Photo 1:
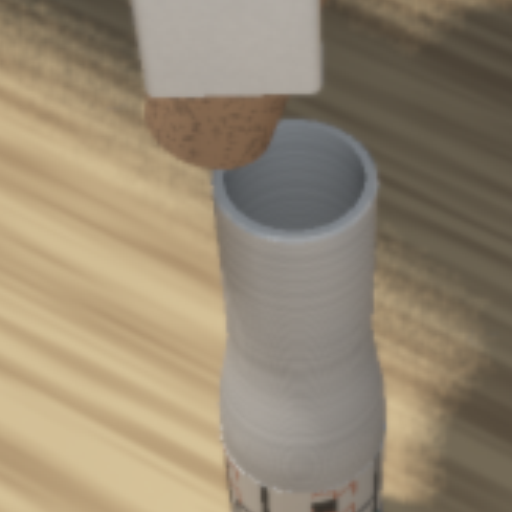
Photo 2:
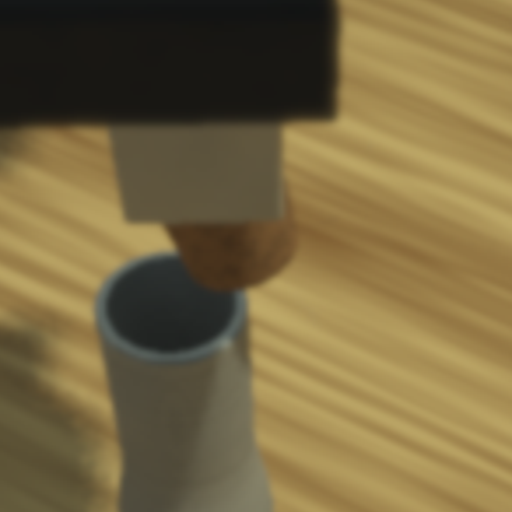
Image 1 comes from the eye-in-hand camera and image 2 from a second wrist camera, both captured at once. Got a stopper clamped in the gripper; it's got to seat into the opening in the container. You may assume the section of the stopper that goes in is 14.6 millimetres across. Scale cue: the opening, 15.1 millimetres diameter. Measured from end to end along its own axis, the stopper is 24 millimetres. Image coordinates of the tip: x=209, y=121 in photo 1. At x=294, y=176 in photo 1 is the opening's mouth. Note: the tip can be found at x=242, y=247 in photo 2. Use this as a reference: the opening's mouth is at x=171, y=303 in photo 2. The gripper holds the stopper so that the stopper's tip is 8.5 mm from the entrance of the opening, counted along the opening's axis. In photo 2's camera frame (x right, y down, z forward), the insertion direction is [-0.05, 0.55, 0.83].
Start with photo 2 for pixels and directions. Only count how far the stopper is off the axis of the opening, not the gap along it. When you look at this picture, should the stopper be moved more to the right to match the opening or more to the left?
left
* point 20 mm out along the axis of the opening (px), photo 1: x=289, y=30
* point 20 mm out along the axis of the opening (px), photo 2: x=155, y=168
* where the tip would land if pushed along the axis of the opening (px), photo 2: x=244, y=300
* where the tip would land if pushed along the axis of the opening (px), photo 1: x=215, y=179
